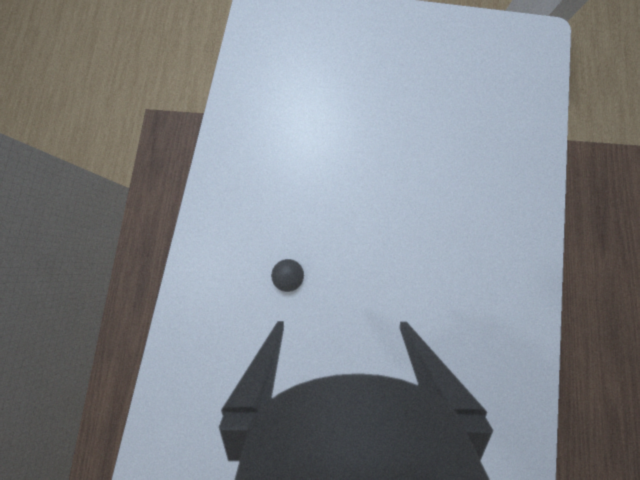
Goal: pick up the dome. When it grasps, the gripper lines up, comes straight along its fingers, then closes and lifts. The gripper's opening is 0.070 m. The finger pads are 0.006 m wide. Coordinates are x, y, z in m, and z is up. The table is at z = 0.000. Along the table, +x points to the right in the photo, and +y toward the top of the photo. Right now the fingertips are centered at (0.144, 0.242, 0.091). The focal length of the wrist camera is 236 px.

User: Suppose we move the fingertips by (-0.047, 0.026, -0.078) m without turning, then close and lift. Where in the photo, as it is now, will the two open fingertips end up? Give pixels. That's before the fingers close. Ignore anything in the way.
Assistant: (249, 277) and (322, 277)

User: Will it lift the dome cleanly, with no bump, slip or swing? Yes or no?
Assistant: No

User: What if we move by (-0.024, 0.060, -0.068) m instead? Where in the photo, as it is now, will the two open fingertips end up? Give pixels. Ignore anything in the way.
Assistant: (272, 241) and (347, 240)

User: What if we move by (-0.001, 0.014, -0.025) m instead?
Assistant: (289, 296) and (386, 296)

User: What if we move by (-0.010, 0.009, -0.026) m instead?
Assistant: (276, 303) and (373, 304)

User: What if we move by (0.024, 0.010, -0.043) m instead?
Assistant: (324, 299) and (413, 299)
